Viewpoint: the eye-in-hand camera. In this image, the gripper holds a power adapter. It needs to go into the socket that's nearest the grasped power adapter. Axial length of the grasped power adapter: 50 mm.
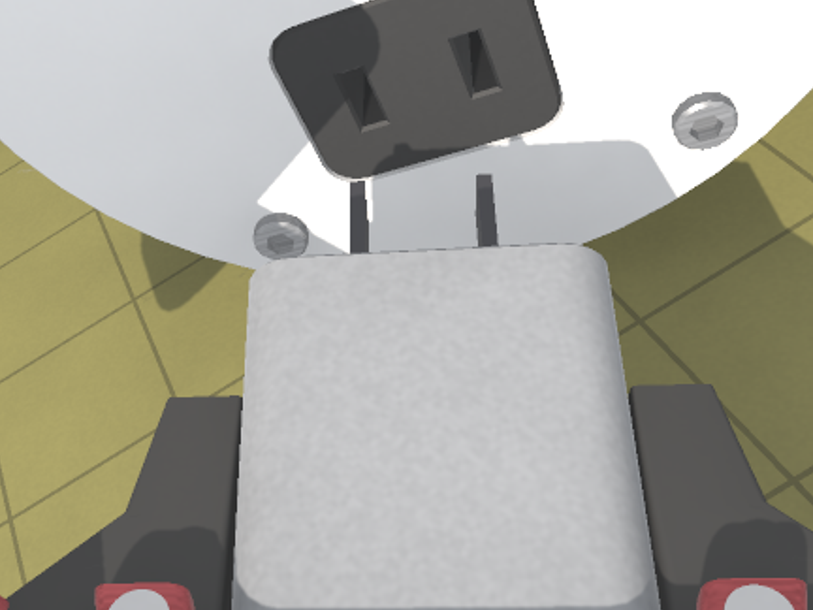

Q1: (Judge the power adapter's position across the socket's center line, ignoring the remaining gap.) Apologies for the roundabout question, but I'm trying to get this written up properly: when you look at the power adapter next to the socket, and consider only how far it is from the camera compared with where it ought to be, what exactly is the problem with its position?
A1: It's too far from the camera
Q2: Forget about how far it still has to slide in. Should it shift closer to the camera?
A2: Yes
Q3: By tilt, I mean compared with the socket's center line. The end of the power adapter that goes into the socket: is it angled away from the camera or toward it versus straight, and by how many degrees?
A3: Toward the camera, 8°
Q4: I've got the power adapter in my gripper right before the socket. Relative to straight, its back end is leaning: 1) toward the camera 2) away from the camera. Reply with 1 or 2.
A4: 2
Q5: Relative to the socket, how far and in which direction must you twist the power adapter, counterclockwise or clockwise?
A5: Twist it 17° counterclockwise.
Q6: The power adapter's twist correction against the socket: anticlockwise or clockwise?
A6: The twist correction is anticlockwise.
